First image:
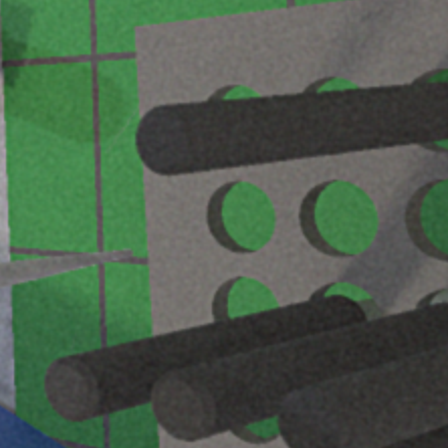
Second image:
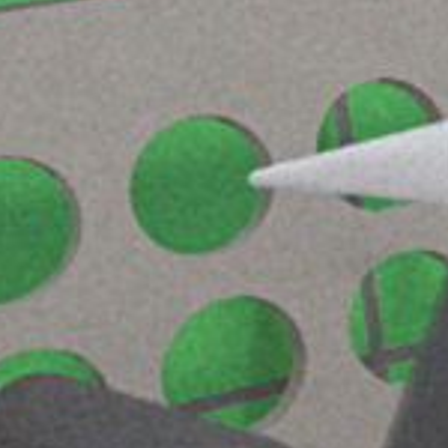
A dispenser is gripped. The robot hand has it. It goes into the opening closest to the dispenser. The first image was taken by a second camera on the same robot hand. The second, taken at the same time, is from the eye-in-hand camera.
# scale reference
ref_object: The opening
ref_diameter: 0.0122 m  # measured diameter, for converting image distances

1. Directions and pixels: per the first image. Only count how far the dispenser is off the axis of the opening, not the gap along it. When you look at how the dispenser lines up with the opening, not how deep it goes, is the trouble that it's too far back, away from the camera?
Yes
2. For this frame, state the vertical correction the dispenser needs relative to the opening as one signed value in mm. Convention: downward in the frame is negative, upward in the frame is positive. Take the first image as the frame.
+2.6 mm
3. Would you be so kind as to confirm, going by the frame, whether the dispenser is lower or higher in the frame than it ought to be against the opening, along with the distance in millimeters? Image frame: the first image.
Lower, 2.6 mm
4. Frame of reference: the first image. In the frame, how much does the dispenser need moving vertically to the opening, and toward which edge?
2.6 mm, toward the top edge
